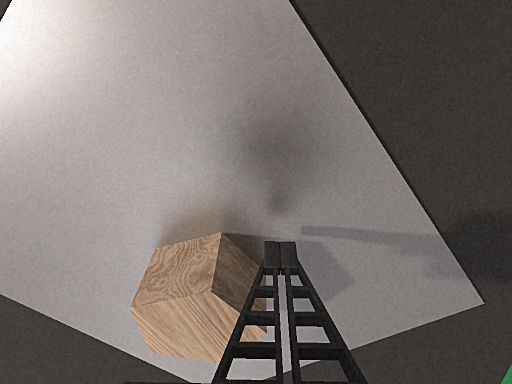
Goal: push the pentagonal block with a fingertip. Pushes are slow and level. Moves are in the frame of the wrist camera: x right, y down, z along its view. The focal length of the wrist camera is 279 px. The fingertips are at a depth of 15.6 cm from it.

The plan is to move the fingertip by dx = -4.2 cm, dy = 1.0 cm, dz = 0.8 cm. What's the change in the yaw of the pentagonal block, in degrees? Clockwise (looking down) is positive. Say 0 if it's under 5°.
-25

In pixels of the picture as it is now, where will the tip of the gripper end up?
(206, 260)

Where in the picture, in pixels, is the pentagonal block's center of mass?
(203, 299)

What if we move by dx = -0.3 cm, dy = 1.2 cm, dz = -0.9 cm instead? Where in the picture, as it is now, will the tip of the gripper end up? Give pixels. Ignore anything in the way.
(275, 272)
